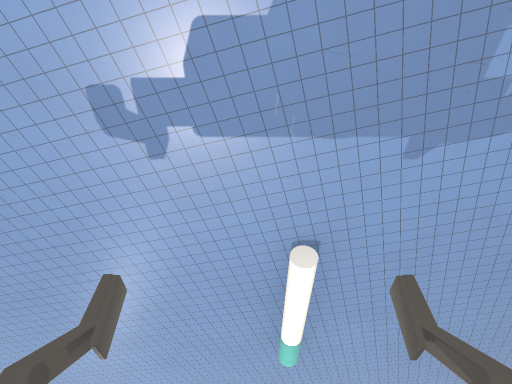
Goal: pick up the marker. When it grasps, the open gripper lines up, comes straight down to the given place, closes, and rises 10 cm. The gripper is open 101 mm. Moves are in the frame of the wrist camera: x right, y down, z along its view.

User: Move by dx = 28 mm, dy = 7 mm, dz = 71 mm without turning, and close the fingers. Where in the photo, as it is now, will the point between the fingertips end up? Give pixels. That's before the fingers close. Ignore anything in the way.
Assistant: (305, 263)

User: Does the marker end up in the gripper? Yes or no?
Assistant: Yes

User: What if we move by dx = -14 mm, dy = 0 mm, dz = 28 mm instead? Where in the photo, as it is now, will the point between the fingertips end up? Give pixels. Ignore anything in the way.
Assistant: (227, 266)

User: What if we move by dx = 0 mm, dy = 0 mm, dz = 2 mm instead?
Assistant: (257, 280)

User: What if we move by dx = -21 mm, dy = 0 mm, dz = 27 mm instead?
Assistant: (210, 267)

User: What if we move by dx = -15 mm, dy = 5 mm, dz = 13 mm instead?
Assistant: (222, 286)

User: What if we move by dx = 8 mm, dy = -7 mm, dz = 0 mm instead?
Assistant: (278, 264)

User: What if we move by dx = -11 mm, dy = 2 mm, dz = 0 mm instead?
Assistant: (228, 286)

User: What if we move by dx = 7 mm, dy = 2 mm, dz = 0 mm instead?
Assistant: (277, 286)
